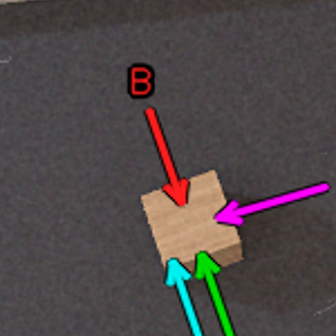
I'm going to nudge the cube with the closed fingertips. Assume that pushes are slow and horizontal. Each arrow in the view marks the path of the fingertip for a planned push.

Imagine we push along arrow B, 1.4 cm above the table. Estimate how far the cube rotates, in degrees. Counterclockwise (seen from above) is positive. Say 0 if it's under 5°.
0
